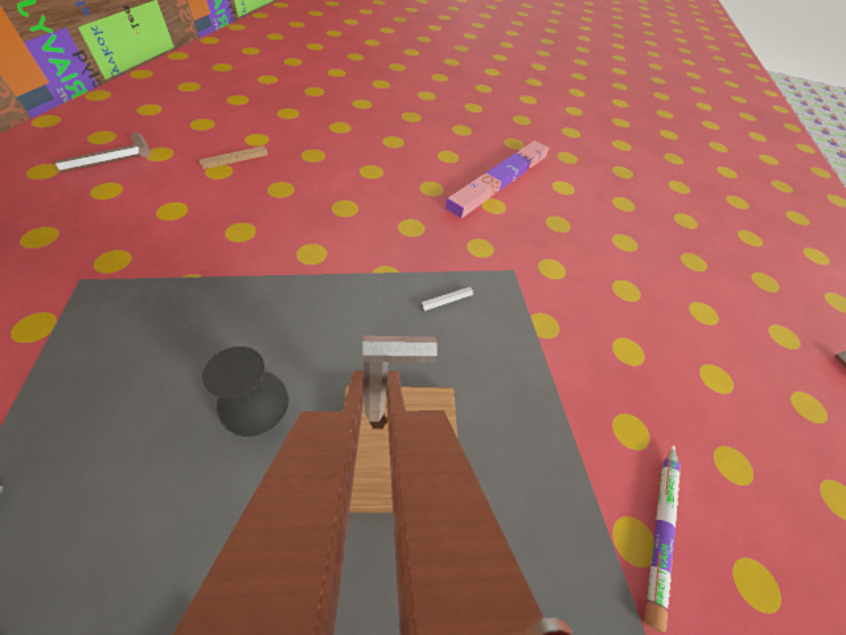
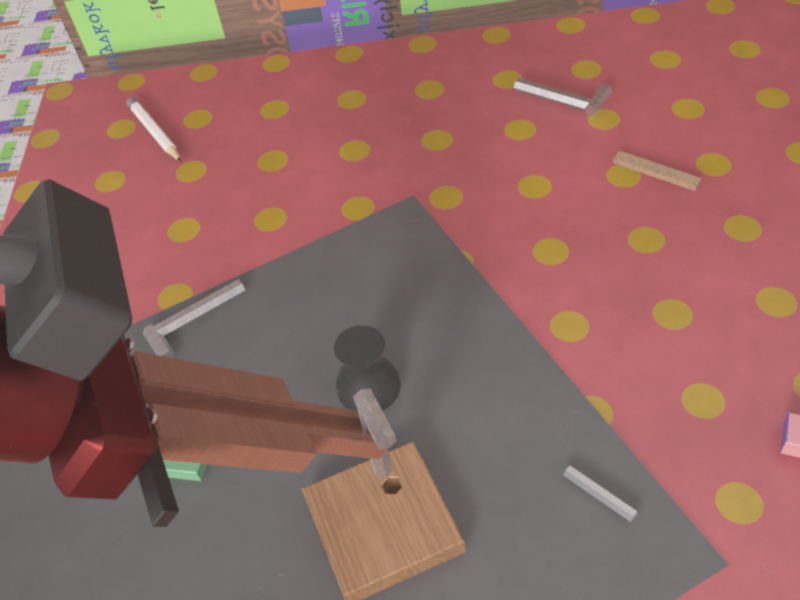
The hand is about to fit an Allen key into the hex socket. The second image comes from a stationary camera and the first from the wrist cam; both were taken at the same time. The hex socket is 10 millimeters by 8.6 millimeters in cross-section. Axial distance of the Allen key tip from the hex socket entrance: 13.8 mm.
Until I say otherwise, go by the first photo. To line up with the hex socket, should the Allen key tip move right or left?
Right

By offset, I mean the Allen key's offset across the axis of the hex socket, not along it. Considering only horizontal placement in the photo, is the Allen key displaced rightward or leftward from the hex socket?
It's displaced leftward.

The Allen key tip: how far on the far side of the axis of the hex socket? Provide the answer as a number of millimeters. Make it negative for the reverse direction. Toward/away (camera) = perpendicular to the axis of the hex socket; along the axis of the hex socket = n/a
-2.3

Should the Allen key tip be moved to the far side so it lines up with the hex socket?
Yes

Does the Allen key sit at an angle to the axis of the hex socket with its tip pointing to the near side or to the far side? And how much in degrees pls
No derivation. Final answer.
0 degrees
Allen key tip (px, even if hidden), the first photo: [374, 413]
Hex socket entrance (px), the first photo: [378, 419]
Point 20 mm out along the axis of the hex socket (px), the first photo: [378, 404]
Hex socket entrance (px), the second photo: [392, 485]
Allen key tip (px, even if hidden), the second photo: [383, 470]
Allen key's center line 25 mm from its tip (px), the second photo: [376, 445]
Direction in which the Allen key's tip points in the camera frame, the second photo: [0.10, 0.62, 0.77]
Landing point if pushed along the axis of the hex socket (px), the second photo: [386, 484]
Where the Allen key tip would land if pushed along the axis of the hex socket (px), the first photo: [374, 424]
